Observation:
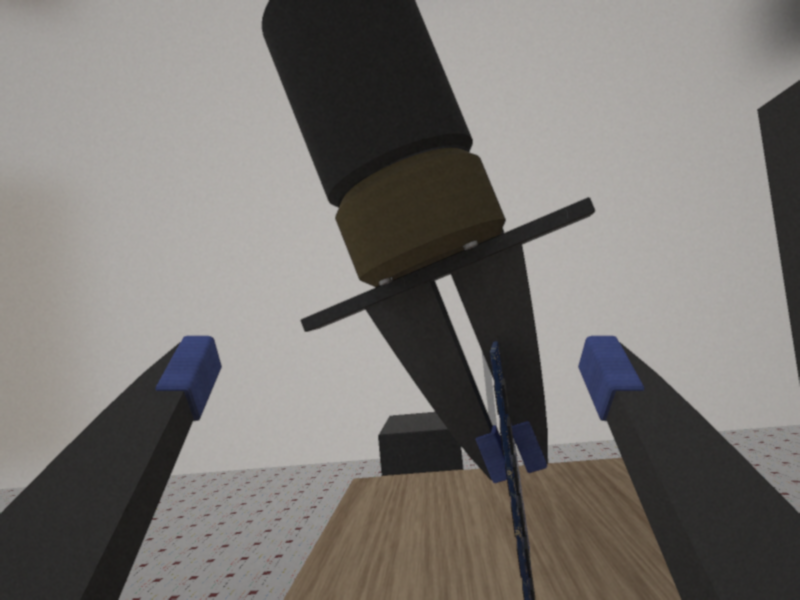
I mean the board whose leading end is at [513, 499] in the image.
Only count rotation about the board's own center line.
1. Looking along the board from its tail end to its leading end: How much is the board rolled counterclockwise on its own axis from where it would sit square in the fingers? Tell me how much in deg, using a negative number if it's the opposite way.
14
